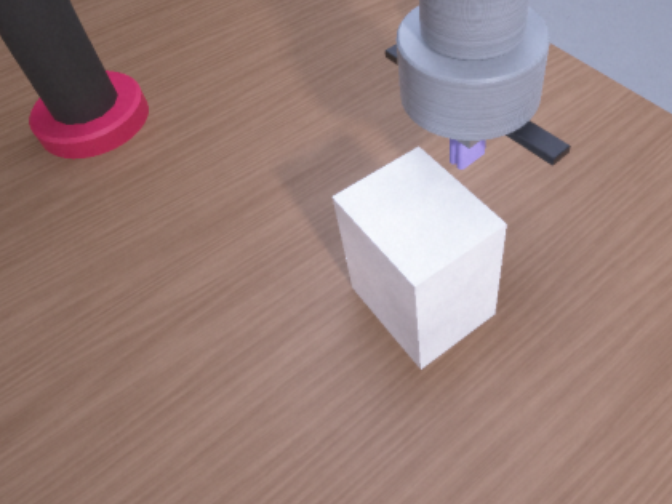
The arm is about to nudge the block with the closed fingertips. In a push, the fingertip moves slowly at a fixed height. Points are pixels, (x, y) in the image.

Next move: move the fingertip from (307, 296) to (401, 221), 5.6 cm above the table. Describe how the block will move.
It slides, and turns clockwise by about 25° (seen from above).
